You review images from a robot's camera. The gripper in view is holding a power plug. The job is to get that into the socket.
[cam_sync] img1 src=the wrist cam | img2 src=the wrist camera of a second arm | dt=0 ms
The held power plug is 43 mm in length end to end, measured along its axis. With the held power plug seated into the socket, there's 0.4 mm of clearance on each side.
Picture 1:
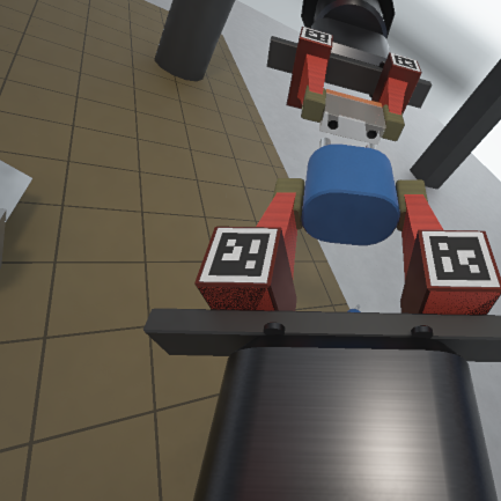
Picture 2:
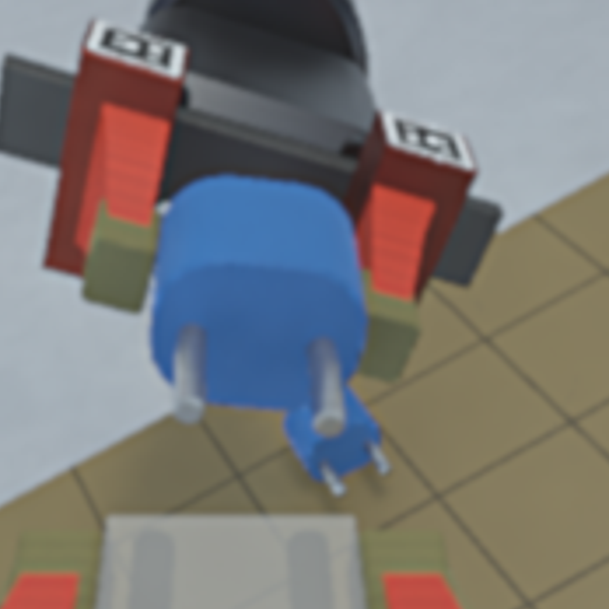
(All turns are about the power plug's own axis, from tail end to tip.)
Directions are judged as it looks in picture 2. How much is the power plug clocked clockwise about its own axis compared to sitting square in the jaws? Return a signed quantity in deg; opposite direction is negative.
-9
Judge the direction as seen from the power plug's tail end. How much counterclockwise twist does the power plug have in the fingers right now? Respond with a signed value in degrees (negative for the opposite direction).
-9
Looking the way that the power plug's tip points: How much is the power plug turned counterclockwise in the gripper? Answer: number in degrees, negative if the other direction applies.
-9
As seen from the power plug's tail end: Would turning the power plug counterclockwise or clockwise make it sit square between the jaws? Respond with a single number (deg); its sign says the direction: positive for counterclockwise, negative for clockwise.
9
